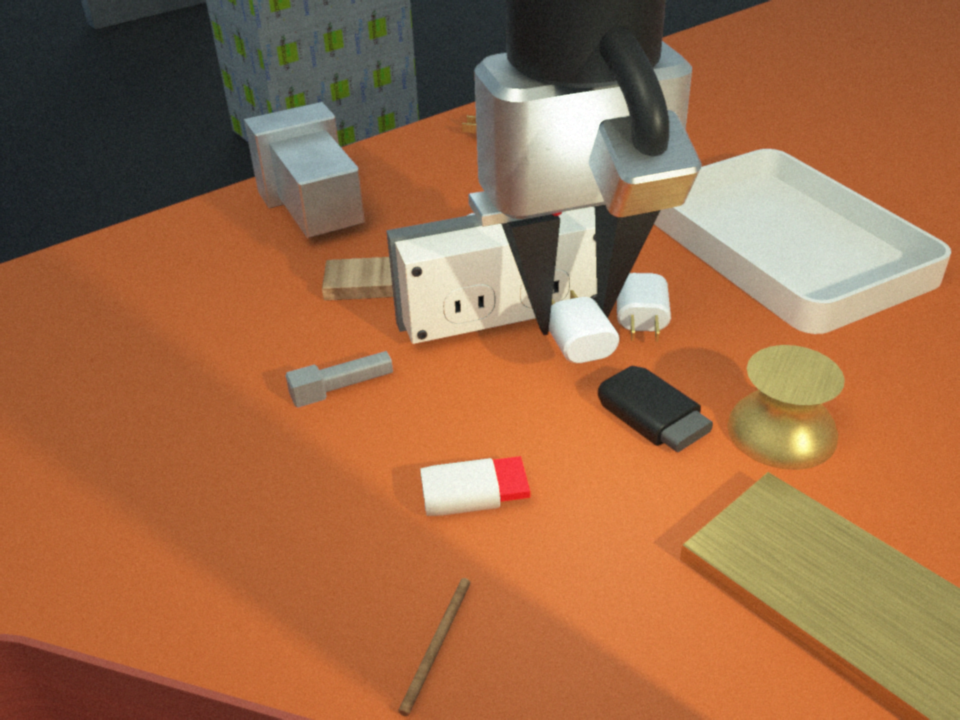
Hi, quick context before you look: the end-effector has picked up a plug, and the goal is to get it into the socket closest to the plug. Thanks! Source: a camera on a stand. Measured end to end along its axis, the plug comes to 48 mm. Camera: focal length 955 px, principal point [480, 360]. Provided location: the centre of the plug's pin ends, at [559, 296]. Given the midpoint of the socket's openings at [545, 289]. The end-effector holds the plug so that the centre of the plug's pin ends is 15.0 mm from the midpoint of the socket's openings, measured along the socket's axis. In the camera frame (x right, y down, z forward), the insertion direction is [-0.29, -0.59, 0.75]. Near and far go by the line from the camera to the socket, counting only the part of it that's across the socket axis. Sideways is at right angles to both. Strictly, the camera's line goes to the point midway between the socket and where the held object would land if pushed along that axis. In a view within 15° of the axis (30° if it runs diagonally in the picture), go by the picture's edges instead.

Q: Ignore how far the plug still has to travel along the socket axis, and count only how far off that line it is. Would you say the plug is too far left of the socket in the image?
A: No
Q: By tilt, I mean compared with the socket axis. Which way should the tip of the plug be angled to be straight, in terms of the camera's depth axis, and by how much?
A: Toward the camera, 3.2°
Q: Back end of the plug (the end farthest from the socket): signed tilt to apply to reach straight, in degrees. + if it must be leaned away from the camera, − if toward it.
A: 3.2°
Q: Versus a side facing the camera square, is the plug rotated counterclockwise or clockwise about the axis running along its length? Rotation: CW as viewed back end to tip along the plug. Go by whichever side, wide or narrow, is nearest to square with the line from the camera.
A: clockwise
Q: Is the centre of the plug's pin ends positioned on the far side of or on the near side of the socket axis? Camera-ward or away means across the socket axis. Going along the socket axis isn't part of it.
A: near side
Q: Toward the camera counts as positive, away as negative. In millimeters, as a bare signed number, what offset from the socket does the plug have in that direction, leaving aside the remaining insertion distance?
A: 3
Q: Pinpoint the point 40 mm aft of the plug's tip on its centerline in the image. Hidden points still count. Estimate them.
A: [586, 338]
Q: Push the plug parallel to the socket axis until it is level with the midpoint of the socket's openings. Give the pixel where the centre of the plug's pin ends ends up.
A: [549, 281]
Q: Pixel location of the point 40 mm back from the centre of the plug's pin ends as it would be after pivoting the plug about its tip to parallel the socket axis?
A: [588, 341]
